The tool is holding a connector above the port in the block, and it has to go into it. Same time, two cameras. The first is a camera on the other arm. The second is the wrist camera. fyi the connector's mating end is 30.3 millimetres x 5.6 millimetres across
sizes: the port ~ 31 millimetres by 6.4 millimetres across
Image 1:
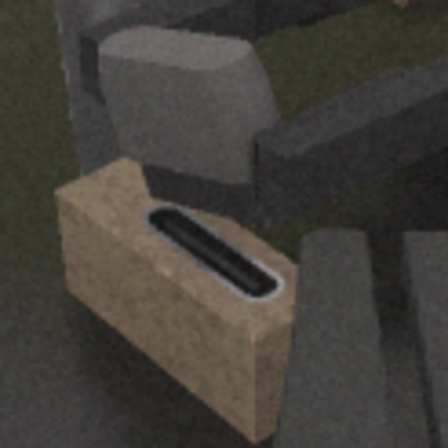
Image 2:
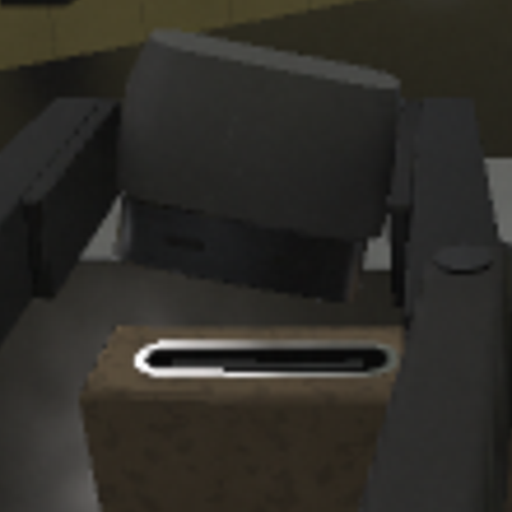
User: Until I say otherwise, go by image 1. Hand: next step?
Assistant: Swing the connector's top 12.5° right and 7.9° towards the camera, pivoting on its lower end. Roll it 7.0° clockwise, as seen from its top. Shift the connector 1.3 mm left and 2.6 mm away from the camera. Then guide it straight in.
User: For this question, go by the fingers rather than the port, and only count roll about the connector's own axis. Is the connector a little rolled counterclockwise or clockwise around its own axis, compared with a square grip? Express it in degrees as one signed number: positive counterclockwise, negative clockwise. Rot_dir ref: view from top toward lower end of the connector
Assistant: 7.5
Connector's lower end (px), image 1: [216, 205]
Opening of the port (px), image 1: [210, 250]
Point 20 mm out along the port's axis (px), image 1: [206, 152]
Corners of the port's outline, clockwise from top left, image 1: [141, 217], [169, 203], [284, 285], [255, 301]
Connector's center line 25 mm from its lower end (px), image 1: [177, 65]
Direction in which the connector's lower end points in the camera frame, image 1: [0.23, 0.80, 0.56]
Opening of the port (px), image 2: [265, 359]
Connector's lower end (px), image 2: [235, 276]
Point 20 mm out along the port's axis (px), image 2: [250, 214]
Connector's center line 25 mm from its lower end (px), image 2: [270, 83]
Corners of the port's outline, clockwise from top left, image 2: [151, 345], [390, 347], [387, 371], [140, 369]
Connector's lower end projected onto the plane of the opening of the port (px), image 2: [244, 357]
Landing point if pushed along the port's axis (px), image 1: [218, 259]
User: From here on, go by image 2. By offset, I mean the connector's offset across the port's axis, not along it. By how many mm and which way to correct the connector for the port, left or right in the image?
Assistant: 2.6 mm right
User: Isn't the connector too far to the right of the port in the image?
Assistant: No
